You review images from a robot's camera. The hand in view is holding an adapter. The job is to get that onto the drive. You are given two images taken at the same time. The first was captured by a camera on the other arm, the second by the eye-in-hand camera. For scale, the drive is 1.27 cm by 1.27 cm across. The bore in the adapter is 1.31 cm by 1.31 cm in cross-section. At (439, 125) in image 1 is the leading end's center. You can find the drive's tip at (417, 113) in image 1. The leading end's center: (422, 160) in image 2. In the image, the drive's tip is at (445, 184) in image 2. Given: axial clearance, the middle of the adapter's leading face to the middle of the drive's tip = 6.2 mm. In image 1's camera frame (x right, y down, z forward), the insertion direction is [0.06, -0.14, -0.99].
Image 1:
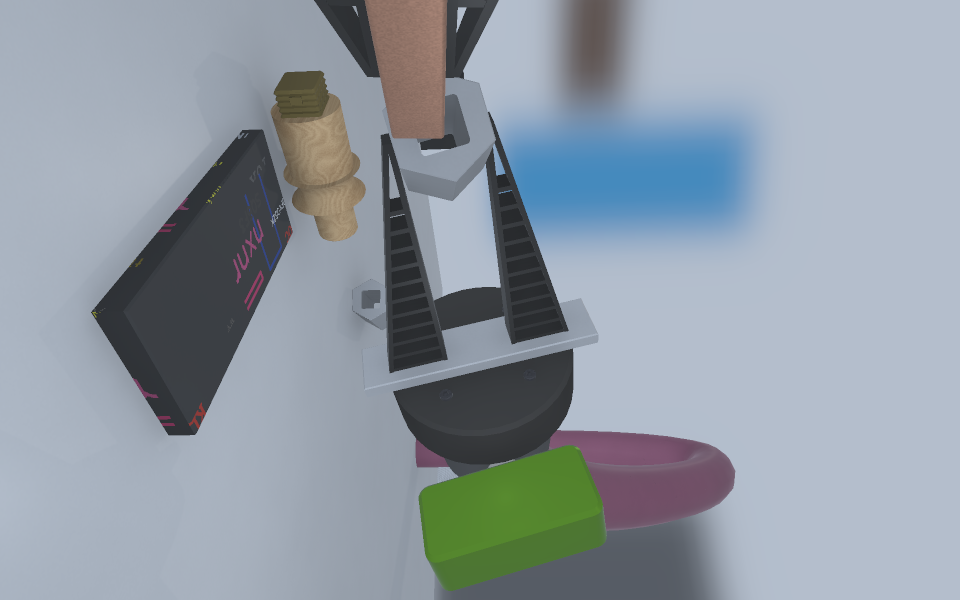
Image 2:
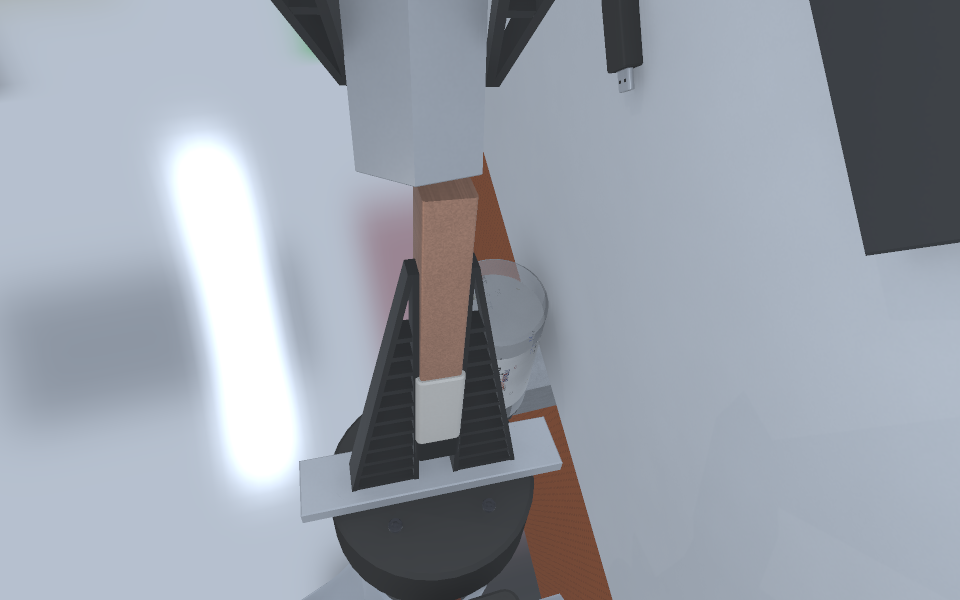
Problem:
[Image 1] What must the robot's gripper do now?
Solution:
Swing the adapter's rear end 11° closer to the camera, pivoting on its leading end. Turn it 16° counterclockwise, as seen from its rear end. Move the adapter 5.2 mm left. Then push it straight on.
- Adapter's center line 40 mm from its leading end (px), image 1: (439, 156)
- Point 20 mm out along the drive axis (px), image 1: (420, 146)
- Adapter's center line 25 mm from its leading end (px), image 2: (418, 33)
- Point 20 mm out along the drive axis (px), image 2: (448, 98)
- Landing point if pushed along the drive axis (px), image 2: (422, 185)
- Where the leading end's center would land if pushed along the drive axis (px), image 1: (439, 113)

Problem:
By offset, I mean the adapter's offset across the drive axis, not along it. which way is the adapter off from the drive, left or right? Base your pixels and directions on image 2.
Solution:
left

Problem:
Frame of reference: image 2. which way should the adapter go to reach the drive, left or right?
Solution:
right

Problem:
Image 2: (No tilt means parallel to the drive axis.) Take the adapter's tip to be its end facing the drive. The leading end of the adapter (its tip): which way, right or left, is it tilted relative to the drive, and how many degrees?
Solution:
Right, 3°
